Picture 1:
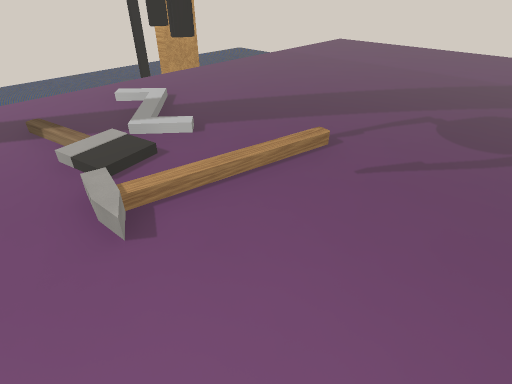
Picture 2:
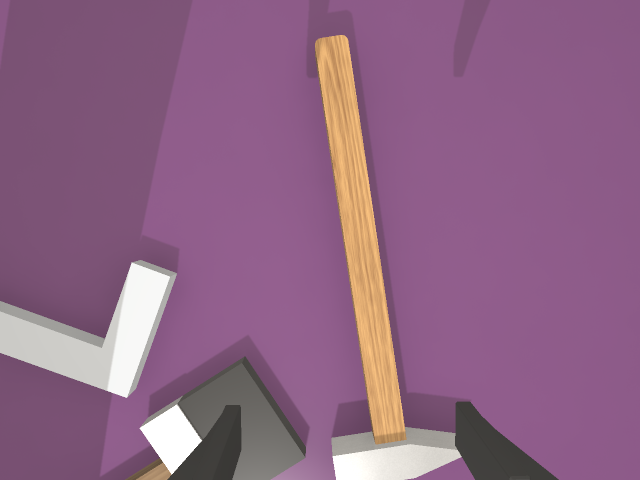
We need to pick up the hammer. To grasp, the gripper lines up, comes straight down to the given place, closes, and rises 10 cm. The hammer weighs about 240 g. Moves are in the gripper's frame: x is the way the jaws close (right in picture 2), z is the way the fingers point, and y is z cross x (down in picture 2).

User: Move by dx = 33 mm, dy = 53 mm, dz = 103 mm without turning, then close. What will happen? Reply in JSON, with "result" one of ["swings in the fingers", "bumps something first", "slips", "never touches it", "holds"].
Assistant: {"result": "never touches it"}
